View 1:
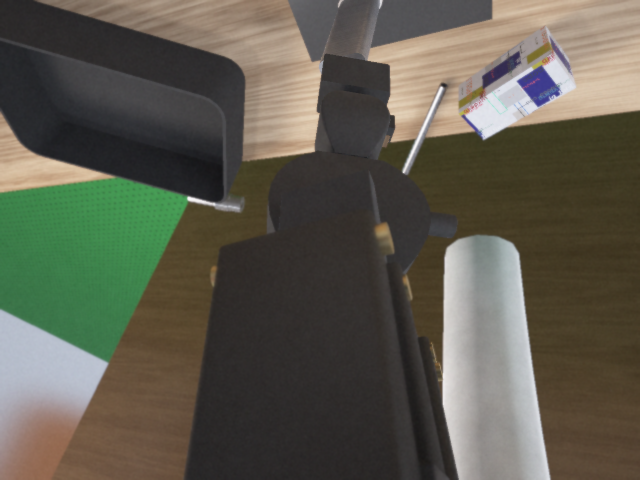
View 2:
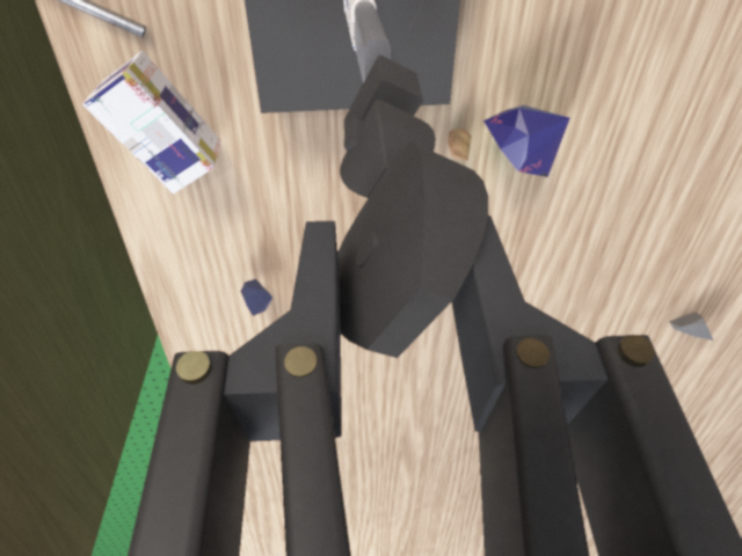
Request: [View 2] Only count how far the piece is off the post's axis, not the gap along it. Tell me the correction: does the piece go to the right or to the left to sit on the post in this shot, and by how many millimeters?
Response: To the right, 1.8 millimeters
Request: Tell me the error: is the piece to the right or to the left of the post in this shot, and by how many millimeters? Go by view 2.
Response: To the left, 1.8 millimeters
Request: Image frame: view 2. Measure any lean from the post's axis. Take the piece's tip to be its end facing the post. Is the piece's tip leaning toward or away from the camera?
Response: It's leaning toward the camera.
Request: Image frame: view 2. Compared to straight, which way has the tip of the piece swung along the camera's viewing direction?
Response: Toward the camera
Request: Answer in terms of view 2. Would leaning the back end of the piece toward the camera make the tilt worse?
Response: No
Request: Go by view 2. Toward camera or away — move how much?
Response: 4.9 mm toward the camera.
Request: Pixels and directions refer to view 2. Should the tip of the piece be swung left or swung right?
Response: It should be swung left.
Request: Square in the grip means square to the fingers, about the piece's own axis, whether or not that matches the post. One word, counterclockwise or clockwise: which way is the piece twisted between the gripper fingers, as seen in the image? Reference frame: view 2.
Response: clockwise
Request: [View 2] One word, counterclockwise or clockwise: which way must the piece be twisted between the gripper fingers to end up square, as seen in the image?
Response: counterclockwise
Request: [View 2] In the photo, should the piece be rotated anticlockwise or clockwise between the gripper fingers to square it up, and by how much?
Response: It should be rotated 28° anticlockwise between the fingers.
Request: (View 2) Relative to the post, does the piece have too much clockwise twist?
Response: Yes.
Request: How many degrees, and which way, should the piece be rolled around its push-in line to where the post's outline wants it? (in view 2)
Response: 28° counterclockwise.
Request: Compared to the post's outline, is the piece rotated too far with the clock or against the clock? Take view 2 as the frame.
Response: with
